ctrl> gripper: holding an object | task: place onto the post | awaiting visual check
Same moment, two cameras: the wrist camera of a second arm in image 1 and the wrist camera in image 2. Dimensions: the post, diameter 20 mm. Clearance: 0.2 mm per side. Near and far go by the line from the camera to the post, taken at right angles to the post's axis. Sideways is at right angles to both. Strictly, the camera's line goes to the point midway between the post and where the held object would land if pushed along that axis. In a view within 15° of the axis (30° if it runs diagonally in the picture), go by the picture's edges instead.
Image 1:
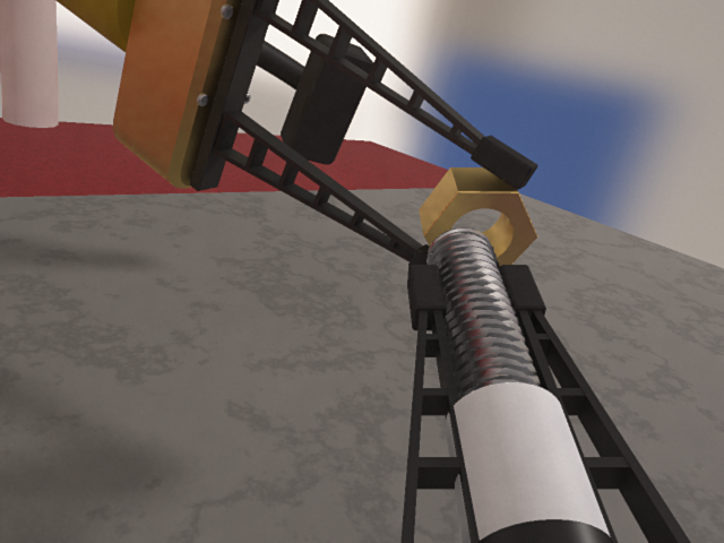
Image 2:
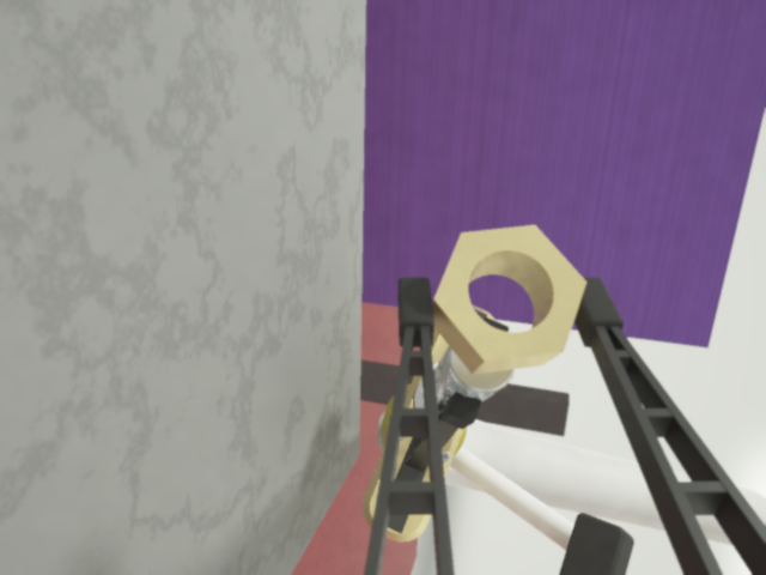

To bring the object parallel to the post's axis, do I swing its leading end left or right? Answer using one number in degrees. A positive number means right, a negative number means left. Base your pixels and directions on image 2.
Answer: 0
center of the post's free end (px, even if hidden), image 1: (459, 254)
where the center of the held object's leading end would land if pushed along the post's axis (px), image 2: (485, 324)
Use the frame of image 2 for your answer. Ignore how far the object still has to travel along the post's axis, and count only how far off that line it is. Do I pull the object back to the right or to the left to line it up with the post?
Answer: left
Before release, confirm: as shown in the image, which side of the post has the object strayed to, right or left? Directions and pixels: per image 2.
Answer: Right
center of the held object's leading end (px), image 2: (495, 310)
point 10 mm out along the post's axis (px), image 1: (454, 236)
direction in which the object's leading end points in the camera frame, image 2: [-0.02, 0.31, 0.95]
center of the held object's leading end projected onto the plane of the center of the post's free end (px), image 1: (489, 261)
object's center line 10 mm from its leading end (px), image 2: (504, 299)
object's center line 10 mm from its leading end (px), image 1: (475, 220)
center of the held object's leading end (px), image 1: (480, 236)
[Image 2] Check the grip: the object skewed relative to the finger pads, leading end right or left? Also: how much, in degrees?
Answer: 2° left
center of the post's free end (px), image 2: (483, 357)
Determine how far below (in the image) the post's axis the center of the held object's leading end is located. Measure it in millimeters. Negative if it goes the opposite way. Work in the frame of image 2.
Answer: -10
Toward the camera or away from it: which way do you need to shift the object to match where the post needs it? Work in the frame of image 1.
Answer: Toward
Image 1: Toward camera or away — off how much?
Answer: 6 mm away from the camera.
